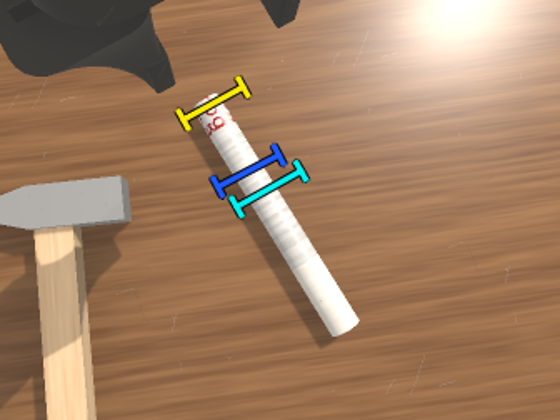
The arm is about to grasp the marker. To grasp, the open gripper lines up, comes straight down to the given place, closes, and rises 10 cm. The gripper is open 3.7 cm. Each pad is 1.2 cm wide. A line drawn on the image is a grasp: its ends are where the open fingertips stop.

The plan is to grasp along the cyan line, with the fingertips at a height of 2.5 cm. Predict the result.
The fingers miss it, and close on air.
